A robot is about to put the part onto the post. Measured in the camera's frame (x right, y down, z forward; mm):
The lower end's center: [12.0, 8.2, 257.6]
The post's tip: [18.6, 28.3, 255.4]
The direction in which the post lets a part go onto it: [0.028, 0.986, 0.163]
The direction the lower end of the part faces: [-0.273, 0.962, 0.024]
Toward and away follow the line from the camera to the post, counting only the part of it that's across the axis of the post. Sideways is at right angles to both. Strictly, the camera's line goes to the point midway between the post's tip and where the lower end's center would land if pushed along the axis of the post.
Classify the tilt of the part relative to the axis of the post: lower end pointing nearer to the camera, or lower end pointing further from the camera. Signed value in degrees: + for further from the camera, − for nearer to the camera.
-9
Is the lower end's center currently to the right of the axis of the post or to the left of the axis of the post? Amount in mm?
6.3 mm left
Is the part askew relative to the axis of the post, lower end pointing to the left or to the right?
Left
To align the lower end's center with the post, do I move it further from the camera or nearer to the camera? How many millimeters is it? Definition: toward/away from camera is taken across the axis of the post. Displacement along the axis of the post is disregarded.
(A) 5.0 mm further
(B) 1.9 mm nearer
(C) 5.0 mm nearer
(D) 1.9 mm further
C
